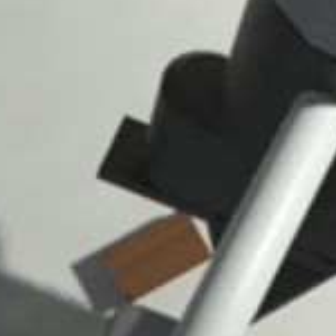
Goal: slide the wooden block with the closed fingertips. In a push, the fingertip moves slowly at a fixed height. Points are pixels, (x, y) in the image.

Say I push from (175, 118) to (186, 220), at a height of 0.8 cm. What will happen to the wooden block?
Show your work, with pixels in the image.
In the image, it goes mostly down.
The center of mass is at (157, 255).
The push's line passes right of the center of mass.
Pushing down, right of the center of mass, turns it clockwise.
Answer: It slides, and turns clockwise by about 15° (seen from above).
